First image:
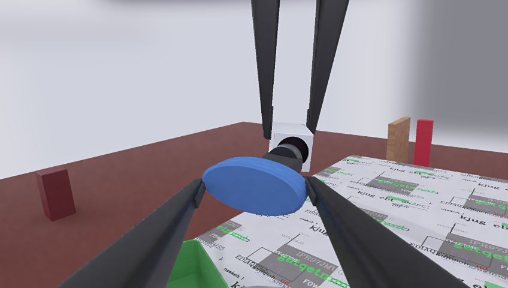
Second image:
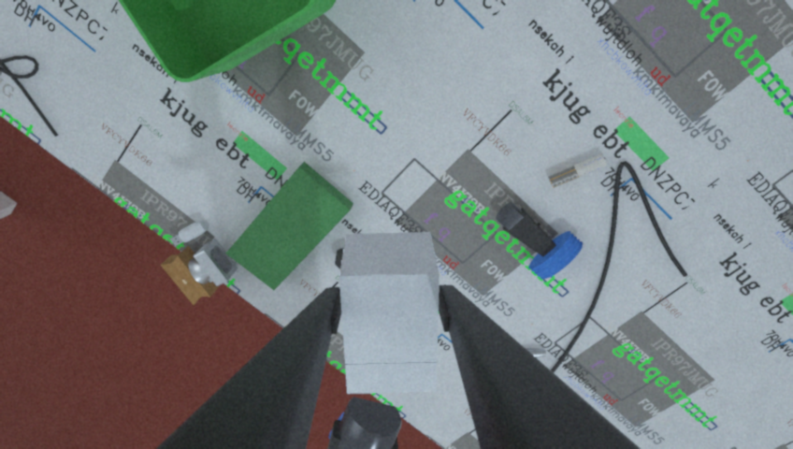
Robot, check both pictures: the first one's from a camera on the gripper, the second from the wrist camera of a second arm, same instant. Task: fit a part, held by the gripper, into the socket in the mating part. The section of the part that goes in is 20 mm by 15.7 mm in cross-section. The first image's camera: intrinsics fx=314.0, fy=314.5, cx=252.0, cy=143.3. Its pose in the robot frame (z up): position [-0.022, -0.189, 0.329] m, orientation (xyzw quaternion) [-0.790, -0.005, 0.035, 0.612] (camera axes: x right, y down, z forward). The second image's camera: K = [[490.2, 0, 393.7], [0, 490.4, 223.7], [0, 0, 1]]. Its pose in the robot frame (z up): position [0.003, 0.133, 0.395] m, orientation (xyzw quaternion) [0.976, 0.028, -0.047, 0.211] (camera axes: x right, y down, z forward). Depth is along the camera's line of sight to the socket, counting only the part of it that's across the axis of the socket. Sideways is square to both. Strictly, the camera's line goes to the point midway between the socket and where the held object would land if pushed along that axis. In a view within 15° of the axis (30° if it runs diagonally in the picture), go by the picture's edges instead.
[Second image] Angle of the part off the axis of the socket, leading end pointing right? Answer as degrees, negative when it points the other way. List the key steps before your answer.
Leading end at (375, 412)
10 mm back along its center line: (366, 434)
If it were straight, that would be at (376, 434)
The difference has a component of 9.7 px left
At about 2.84 px/mm, that's 9.7 / 2.84 = 3.4 mm
Its tail end leans asin(3.4 / 10) = 20° that way, so its leading end points right
=> 20

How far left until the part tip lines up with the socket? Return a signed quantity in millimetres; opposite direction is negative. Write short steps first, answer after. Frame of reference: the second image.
Leading end at (375, 412), socket at (391, 363)
Gap along the axis ≈ 20.0 mm
Pushed straight in, it lands at (373, 366)
Its miss has a component of 17.8 px left
Scale that way ≈ 3.04 px/mm
Offset = 17.8 / 3.04 = 5.9 mm
=> -5.9

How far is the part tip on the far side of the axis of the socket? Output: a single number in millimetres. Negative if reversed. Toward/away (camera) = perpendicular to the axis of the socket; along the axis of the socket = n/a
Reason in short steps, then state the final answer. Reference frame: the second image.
The second image: leading end at (375, 412), socket at (391, 363)
The first image: leading end at (287, 158), socket at (292, 152)
Let g be the gap along the axis, d the offset away from the second image's camera, and s the offset to the right in the second image
s ≈ -5.9 mm
In the second image it looks 16.0 mm out along the axis: 0.77 g - 0.64 d - 0.01 s = 16.0
In the first image it looks 2.3 mm out along the axis: 0.29 g + 0.83 d + 0.48 s = 2.3
Solving: g = 20.0 mm, d = -0.8 mm
=> -0.8

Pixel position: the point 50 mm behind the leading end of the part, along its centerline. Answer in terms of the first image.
(262, 178)

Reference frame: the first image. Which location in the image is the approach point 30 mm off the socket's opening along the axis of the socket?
(298, 166)

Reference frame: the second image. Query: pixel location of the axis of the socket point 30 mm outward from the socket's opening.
(392, 431)

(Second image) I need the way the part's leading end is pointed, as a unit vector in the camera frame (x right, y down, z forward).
[0.33, -0.89, -0.32]

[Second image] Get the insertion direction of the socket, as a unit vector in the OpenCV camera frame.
[-0.01, -0.91, -0.40]

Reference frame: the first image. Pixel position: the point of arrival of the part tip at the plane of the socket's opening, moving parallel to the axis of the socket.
(284, 150)

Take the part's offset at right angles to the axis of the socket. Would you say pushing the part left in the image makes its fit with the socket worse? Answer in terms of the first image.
Yes

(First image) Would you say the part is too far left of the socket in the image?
Yes

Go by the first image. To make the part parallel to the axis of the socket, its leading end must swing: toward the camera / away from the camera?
Toward

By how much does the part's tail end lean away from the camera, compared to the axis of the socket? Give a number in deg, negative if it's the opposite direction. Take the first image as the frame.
-12
